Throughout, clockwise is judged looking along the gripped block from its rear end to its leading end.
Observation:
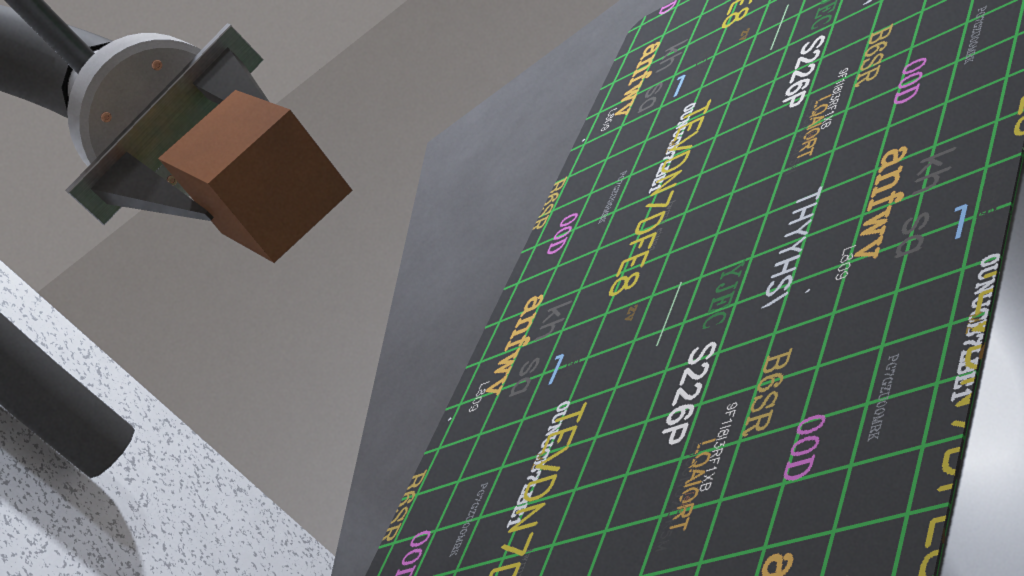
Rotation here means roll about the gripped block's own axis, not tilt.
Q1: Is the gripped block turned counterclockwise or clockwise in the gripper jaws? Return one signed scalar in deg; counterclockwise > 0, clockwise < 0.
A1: 5.7
